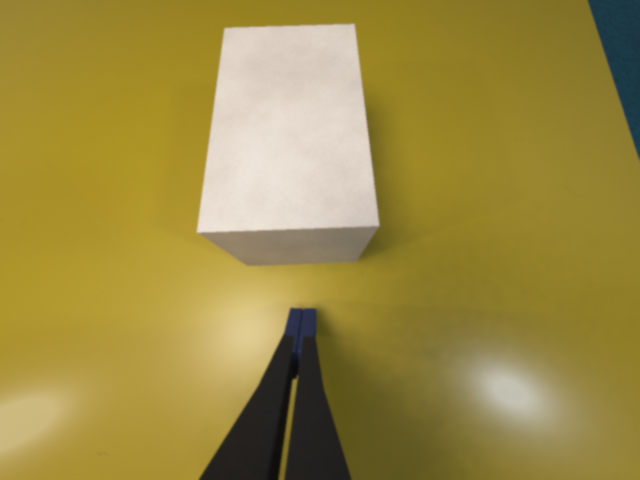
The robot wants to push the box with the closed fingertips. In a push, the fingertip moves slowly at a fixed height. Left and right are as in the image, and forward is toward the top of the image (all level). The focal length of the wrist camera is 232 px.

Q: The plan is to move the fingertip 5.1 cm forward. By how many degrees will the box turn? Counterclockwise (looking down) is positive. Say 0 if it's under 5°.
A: 0

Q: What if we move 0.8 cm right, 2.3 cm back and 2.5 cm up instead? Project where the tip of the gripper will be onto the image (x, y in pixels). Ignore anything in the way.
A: (316, 376)

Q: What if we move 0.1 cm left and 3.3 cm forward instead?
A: (302, 262)

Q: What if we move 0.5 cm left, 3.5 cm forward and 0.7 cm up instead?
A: (295, 255)

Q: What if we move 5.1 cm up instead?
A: (292, 322)
